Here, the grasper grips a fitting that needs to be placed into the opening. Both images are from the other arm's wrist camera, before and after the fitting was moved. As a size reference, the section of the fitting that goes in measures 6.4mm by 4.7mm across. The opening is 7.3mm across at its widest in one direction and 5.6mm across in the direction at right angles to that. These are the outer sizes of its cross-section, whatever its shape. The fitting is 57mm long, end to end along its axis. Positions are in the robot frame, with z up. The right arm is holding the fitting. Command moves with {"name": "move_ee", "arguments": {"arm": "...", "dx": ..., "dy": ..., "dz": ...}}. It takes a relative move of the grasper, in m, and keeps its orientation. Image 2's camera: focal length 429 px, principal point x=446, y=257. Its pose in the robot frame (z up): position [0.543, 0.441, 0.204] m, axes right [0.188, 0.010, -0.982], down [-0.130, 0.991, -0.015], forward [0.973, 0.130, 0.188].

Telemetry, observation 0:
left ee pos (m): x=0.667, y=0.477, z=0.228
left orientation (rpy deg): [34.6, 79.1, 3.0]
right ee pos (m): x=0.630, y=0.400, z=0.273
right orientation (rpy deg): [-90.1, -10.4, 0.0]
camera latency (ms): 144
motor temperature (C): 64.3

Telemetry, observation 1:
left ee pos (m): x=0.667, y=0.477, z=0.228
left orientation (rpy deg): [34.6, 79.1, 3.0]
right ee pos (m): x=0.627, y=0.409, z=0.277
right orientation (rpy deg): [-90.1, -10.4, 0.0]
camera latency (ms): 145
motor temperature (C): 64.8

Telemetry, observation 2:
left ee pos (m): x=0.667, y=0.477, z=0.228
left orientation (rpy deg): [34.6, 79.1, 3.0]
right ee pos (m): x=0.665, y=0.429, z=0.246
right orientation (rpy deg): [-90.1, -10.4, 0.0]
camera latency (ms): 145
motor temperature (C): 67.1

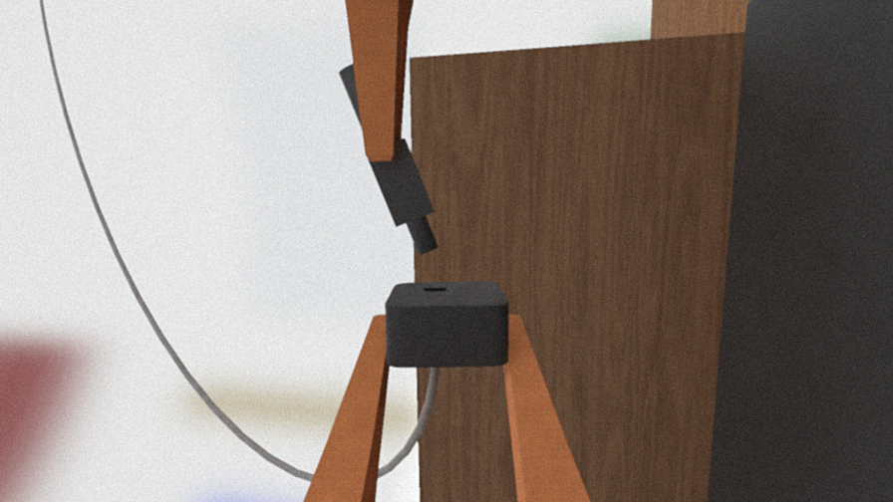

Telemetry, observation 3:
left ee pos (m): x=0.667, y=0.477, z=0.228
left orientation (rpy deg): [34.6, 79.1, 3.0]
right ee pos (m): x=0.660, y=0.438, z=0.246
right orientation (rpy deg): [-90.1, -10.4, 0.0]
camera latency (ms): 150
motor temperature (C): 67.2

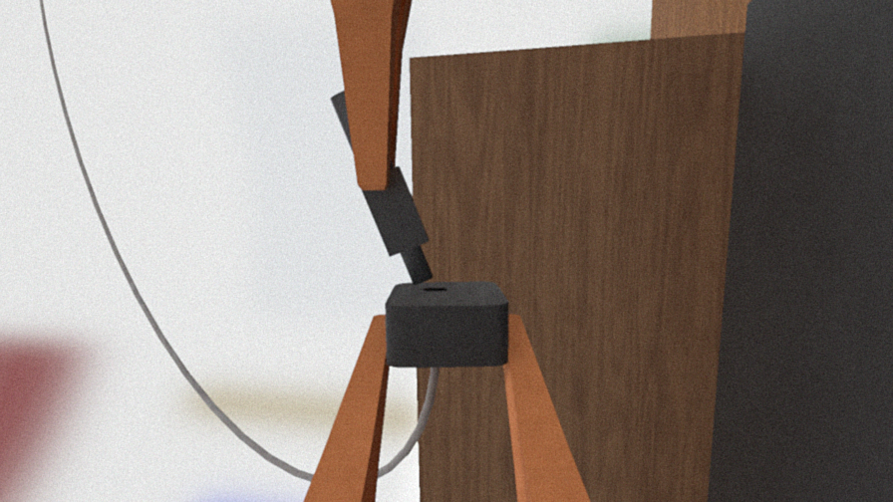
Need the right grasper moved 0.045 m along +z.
{"name": "move_ee", "arguments": {"arm": "right", "dx": 0.000, "dy": 0.000, "dz": 0.045}}
